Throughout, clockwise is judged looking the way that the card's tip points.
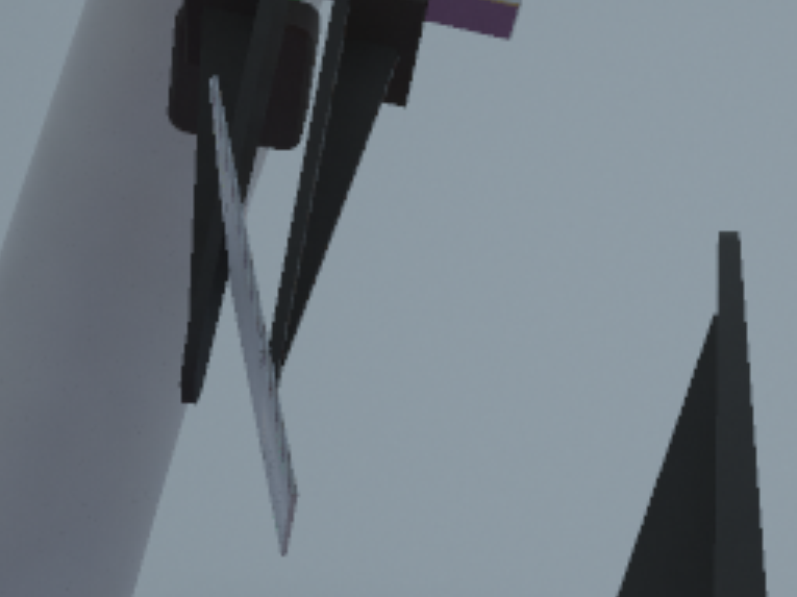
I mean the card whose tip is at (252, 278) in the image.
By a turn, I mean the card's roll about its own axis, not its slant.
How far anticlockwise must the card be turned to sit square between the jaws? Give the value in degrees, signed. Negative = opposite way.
19.0
